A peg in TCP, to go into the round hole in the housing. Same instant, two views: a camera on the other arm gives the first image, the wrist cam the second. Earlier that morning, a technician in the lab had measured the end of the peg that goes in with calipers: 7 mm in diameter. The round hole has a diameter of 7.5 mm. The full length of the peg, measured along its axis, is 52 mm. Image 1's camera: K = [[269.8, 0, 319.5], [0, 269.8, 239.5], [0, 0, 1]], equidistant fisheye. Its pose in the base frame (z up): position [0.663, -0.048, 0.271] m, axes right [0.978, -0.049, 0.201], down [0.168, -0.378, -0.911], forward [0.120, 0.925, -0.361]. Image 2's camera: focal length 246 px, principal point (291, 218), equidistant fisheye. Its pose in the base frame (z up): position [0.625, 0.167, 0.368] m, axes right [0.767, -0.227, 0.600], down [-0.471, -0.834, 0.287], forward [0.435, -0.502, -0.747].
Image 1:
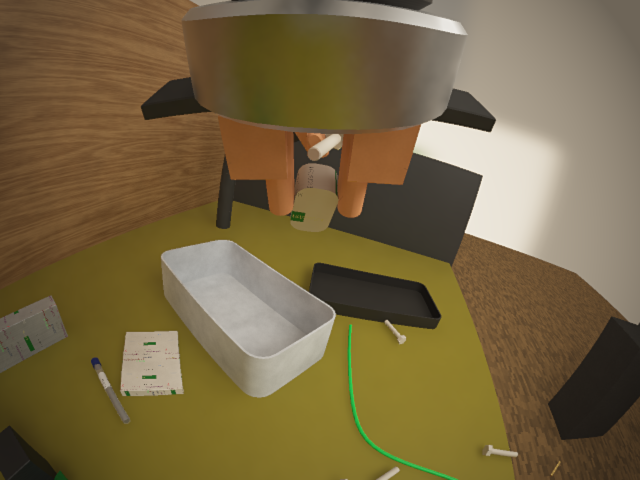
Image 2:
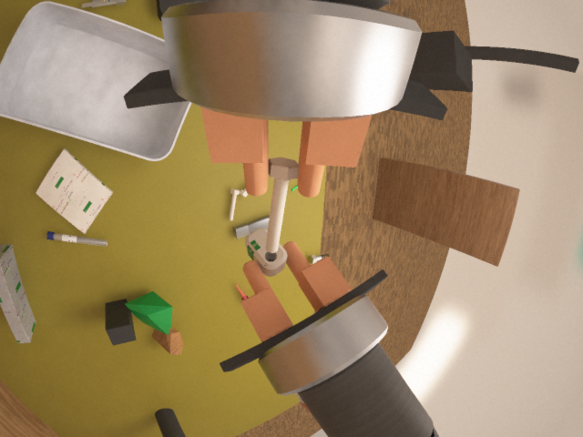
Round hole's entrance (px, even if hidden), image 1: (313, 172)
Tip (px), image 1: (313, 154)
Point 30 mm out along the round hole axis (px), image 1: (315, 136)
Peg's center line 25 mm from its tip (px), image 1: (327, 144)
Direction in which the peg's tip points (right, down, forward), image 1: [-0.29, 0.51, -0.81]
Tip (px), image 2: (271, 249)
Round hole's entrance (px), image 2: (270, 256)
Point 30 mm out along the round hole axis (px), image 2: (272, 234)
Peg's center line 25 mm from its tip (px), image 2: (276, 211)
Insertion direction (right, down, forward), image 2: [-0.10, 0.50, 0.86]
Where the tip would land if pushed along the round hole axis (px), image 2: (270, 257)
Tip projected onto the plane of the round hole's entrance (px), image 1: (312, 171)
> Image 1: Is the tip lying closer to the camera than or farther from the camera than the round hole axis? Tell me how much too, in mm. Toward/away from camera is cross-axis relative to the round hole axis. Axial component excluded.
0.8 mm closer
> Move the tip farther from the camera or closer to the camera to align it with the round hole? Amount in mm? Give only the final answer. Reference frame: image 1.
0.8 mm farther
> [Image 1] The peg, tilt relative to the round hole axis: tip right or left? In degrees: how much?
17° left
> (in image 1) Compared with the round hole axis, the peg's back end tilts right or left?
Right
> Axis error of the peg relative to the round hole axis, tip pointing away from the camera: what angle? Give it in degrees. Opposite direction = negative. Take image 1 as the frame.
-24
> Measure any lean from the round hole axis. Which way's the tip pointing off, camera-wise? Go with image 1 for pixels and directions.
Toward the camera.
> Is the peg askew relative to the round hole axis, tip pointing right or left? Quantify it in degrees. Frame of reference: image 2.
3° left
